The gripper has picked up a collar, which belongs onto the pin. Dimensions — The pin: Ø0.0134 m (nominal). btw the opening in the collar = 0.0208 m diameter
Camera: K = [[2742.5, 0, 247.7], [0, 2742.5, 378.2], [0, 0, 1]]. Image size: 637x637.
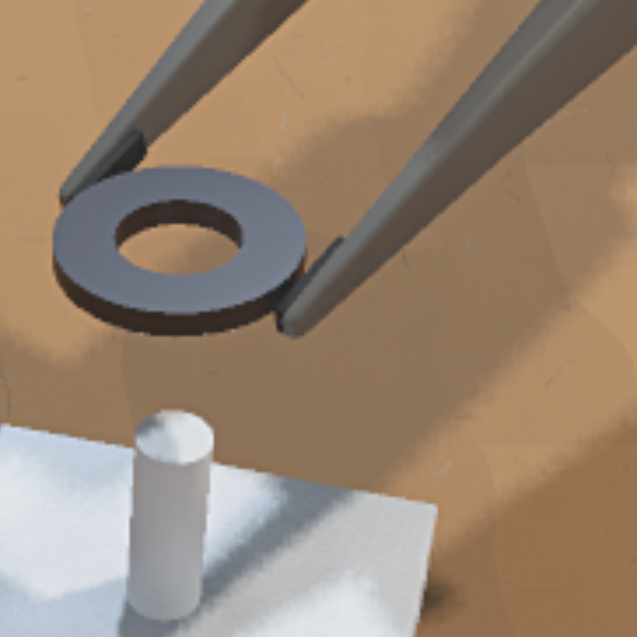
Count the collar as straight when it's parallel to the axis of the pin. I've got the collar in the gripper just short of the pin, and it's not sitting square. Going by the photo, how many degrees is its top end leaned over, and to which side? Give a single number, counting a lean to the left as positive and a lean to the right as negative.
3°
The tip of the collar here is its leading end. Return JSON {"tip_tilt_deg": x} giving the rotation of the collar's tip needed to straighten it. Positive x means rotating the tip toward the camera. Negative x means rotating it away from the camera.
{"tip_tilt_deg": -3}
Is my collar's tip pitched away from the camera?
No.
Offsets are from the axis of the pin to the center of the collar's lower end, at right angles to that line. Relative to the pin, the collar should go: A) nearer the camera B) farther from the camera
A
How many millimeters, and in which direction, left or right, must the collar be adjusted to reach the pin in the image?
1 mm, right
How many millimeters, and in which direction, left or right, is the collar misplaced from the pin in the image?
1 mm, left
